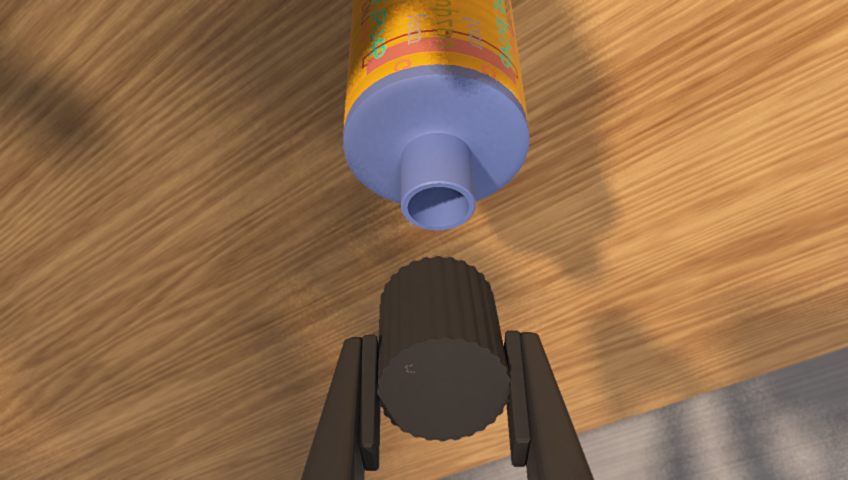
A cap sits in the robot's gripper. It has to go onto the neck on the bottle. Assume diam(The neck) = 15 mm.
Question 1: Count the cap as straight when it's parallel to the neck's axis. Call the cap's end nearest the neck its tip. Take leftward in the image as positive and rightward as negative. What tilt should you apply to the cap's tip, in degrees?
-2°

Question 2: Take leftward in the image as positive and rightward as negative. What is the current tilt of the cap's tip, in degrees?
2°

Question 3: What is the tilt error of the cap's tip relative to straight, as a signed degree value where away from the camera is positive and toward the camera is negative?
+22°

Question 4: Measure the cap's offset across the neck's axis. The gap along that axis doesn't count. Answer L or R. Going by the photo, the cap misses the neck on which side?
L

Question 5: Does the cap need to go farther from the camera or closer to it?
Closer to the camera, by 2 mm.

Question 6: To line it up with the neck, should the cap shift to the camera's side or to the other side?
the camera's side

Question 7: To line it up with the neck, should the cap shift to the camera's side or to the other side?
the camera's side
